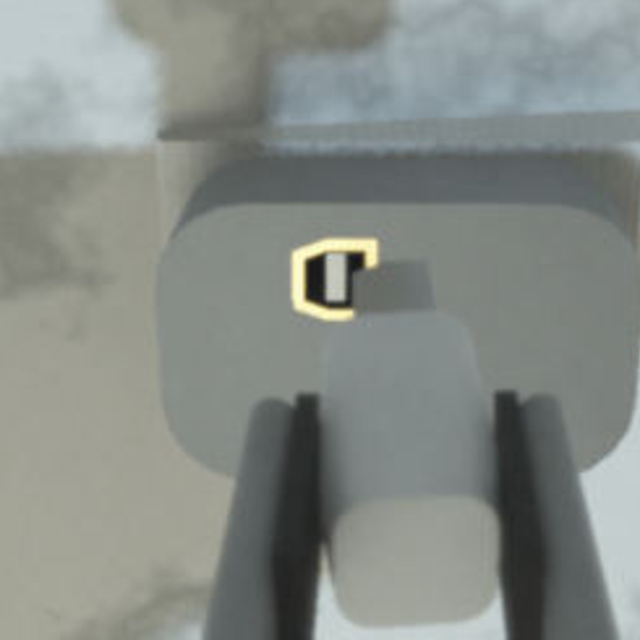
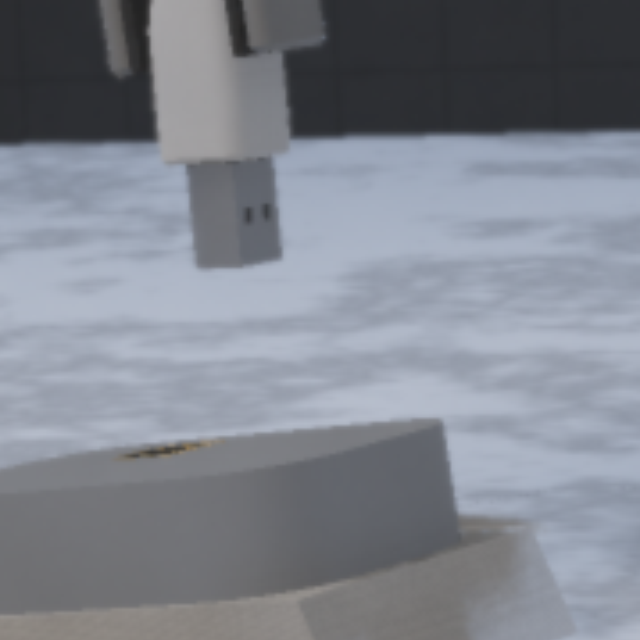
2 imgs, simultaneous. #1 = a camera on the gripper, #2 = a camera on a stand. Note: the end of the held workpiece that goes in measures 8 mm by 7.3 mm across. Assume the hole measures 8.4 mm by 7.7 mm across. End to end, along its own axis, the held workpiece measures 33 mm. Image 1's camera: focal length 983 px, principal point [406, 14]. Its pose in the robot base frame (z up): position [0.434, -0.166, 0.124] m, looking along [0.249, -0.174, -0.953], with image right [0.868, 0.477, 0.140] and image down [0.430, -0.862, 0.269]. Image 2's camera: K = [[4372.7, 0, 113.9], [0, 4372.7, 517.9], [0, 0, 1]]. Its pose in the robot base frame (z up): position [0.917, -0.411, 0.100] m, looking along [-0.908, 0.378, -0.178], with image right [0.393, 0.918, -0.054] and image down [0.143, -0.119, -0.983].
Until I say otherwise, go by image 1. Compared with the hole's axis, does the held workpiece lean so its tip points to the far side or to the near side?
Far side
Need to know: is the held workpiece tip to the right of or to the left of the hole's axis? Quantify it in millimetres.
6 mm right
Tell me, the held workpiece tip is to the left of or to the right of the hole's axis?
Right
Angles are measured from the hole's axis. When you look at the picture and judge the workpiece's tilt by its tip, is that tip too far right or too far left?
The tip is too far left.
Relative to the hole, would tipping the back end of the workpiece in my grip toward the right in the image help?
No
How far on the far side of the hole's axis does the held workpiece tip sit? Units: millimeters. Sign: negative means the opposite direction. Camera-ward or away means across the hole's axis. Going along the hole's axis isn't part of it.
-10
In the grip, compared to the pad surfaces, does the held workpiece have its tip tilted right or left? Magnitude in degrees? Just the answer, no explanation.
3° left
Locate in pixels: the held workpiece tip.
[389, 296]
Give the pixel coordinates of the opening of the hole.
[335, 280]
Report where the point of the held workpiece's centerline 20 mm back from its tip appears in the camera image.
[403, 431]
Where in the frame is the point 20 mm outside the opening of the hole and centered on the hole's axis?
[322, 386]
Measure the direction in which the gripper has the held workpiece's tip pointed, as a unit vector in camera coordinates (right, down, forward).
[-0.07, -0.25, 0.97]
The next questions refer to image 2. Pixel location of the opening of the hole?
[164, 450]
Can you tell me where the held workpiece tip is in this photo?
[236, 265]
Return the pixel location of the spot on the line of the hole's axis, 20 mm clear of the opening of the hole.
[136, 275]
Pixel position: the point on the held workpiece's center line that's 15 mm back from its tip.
[223, 132]
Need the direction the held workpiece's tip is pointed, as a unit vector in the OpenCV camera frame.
[0.10, 0.99, 0.12]
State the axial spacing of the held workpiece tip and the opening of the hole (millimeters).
19
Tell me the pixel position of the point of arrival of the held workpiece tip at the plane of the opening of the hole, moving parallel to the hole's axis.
[262, 433]
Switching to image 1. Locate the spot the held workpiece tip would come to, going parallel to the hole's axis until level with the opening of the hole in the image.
[391, 206]
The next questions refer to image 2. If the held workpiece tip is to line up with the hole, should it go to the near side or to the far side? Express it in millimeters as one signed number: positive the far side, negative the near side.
-3
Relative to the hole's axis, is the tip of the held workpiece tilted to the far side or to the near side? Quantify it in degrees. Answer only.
1° to the far side
